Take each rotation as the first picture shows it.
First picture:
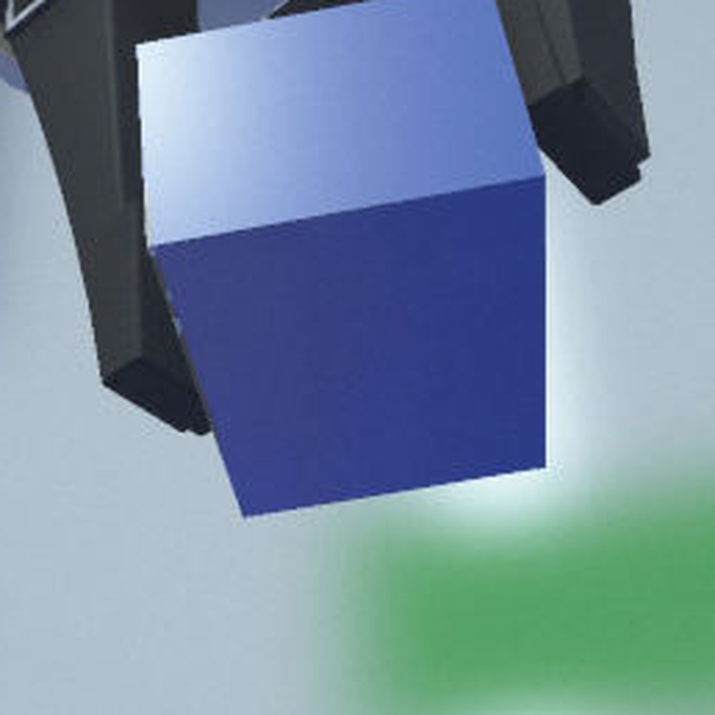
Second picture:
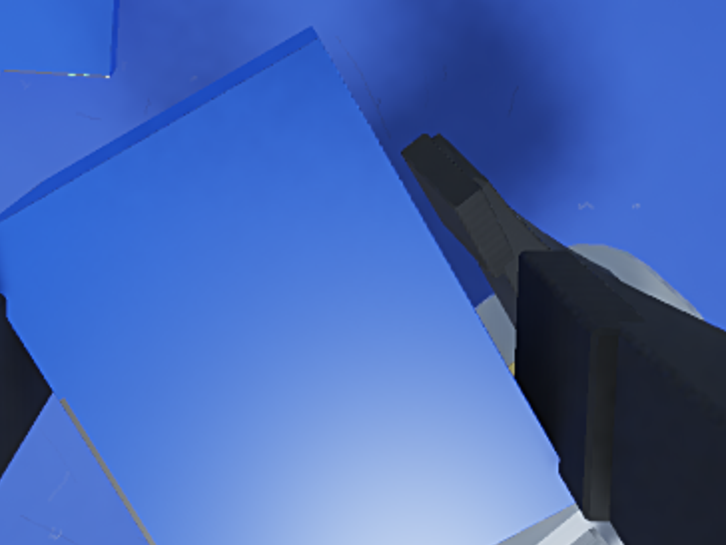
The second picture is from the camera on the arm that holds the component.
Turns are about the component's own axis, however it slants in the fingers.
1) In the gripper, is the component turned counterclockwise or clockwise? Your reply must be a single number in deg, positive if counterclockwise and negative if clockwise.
-31

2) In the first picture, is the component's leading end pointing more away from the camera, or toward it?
toward

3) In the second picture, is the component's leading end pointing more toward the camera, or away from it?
away
